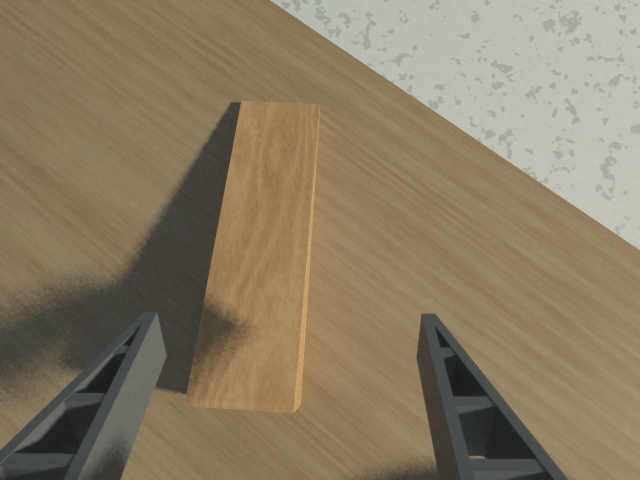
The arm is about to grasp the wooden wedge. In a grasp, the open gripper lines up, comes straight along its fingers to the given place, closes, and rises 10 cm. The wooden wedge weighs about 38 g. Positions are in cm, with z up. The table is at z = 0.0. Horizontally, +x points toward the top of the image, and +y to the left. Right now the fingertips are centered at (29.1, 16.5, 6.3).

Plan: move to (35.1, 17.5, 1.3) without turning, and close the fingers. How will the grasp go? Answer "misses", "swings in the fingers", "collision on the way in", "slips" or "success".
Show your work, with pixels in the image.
Open fingertips: (191, 174) and (359, 174)
Their height above the table: 1.3 cm
Way in: clear.
The fingers overlap it by 1.1 cm from their tips.
Width at the pads: 3.1 cm
Once gripped, the pads press on it about 5° from head-on.
Weight: about 38 g
Center of mass: (261, 280)
The pads can hold that.
Answer: success

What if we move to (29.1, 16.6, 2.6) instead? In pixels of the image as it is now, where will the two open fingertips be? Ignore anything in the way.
(199, 342) and (397, 343)

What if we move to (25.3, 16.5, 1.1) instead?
(205, 468) and (397, 470)

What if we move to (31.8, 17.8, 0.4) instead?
(185, 268) and (353, 268)
